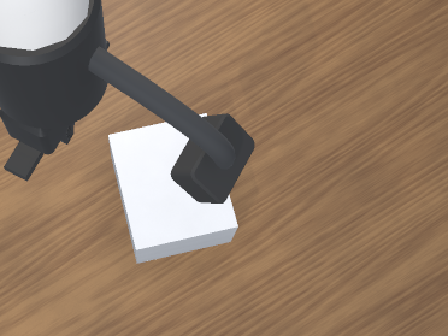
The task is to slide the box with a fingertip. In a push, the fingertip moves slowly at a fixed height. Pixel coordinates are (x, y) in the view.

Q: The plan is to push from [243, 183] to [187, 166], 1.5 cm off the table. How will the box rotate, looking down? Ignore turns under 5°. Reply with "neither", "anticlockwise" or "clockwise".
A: anticlockwise
